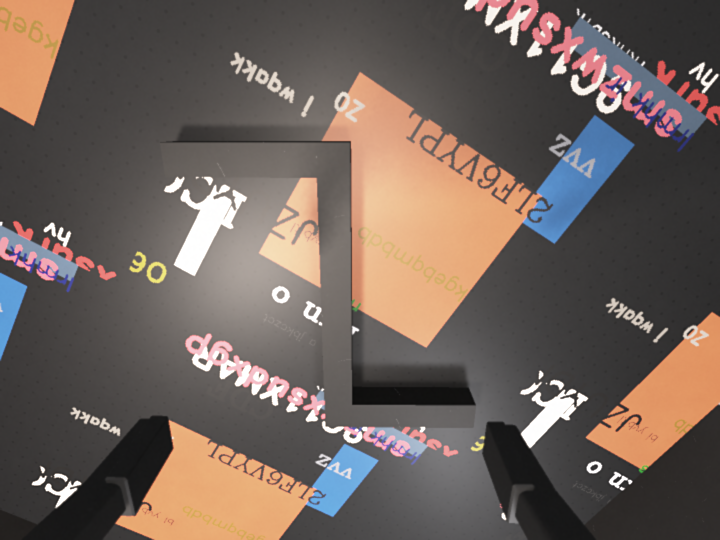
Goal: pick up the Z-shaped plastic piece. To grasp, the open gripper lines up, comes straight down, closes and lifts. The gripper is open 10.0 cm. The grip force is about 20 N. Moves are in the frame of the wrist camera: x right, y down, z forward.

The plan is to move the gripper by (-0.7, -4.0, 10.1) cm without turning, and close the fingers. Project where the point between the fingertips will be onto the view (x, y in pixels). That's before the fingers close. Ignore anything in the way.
(329, 292)

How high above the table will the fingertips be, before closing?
1.1 cm

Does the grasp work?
Yes
